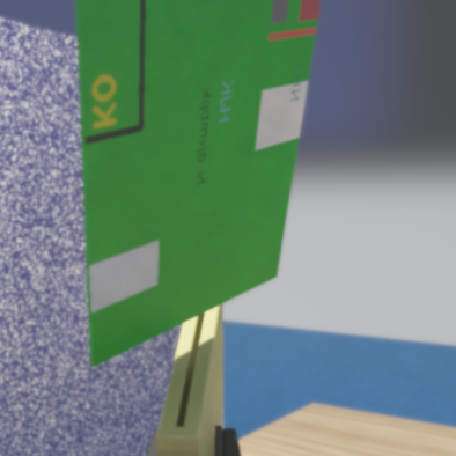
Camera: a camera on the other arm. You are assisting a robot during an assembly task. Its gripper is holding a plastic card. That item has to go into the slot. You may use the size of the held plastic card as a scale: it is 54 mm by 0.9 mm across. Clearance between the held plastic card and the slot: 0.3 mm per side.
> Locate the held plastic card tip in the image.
[194, 316]
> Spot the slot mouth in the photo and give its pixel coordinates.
[195, 346]
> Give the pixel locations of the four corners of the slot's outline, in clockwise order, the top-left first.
[203, 289], [209, 289], [184, 423], [175, 423]
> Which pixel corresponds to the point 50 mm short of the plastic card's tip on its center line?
[214, 45]
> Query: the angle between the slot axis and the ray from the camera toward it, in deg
59°
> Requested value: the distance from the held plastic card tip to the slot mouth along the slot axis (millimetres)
5.6 mm
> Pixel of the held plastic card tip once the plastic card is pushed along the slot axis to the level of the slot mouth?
[195, 340]
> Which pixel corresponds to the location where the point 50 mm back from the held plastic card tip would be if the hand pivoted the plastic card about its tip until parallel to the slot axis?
[185, 41]
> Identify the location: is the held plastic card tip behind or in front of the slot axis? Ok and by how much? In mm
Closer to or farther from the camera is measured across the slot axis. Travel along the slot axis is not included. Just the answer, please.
Behind, 2.5 mm
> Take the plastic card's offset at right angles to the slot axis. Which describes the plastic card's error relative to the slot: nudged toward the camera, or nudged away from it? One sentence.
It's nudged away from the camera.
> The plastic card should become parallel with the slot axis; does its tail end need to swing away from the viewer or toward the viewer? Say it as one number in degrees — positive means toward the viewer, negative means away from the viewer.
-3
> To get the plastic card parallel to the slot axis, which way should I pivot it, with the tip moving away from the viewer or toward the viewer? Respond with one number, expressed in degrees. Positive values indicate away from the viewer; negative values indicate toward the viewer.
-3
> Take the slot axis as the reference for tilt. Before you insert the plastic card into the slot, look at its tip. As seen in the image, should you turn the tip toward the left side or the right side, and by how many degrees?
The right side, 5 degrees
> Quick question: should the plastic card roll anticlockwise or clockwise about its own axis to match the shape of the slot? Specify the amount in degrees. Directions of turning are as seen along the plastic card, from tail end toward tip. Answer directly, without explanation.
Anticlockwise, 38°
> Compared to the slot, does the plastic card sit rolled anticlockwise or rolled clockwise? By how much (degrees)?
Clockwise, 38°
